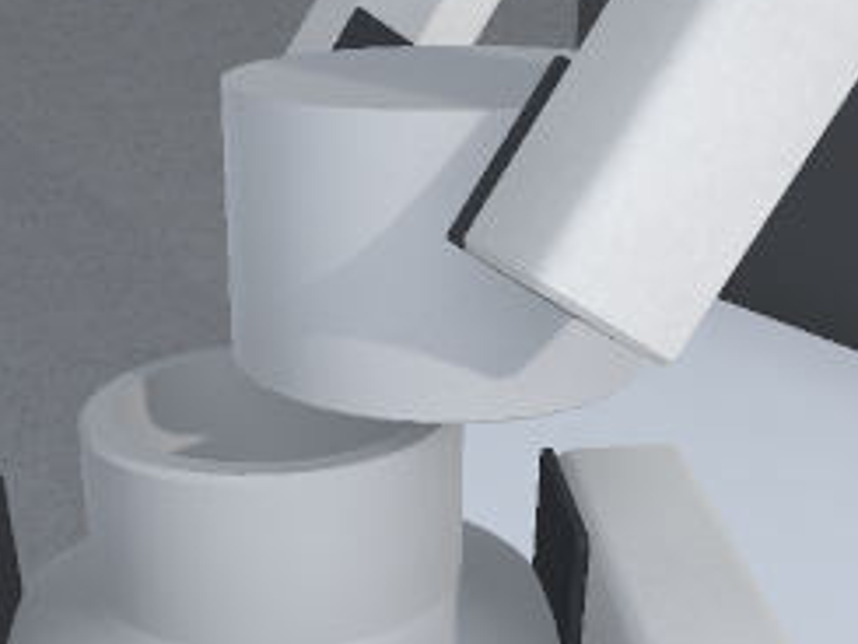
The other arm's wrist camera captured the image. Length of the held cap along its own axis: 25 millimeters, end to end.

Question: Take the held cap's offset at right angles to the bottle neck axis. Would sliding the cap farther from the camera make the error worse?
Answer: Yes
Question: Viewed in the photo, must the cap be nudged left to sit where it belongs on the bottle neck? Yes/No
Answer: Yes
